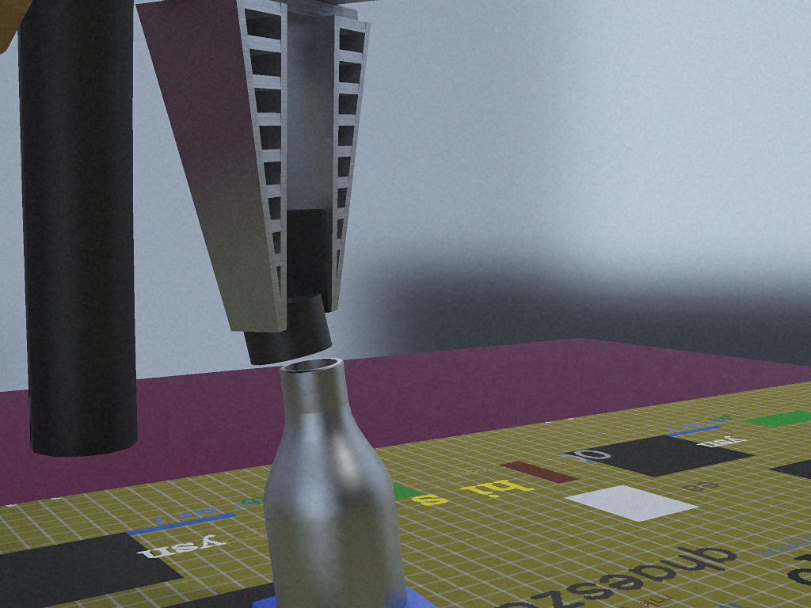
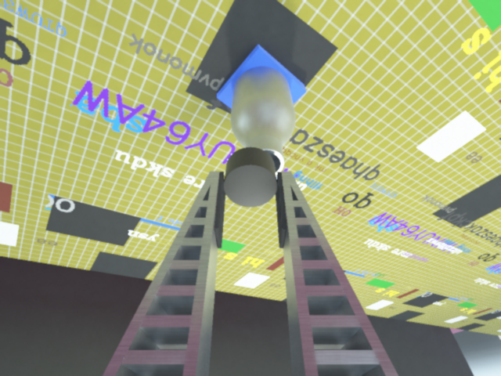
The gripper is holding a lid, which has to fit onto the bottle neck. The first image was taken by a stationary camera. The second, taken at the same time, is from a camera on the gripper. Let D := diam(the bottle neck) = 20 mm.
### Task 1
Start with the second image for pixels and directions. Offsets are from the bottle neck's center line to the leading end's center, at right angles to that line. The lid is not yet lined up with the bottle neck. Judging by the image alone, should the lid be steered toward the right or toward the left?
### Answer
Toward the right
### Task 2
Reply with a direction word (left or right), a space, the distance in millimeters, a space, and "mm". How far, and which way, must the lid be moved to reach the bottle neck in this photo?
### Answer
right 8.0 mm
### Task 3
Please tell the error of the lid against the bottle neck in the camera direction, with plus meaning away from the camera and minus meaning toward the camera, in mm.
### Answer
-2.1 mm
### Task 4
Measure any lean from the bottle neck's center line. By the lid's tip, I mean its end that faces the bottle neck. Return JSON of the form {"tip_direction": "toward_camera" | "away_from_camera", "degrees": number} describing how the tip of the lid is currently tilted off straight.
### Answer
{"tip_direction": "away_from_camera", "degrees": 6}
